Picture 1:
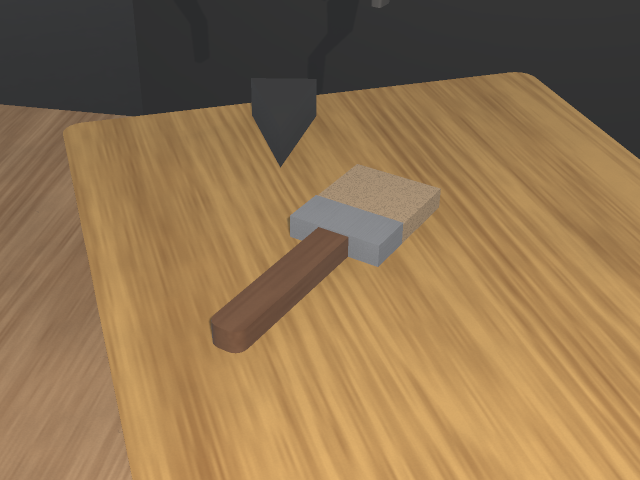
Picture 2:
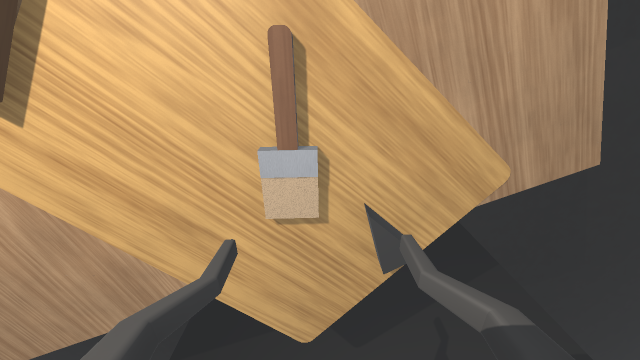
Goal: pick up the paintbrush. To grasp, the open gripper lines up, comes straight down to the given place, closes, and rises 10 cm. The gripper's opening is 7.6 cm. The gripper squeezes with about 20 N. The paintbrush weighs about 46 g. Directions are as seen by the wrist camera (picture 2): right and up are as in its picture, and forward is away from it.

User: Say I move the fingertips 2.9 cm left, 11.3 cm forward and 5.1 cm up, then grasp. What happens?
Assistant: It's held firmly, and lifts cleanly.
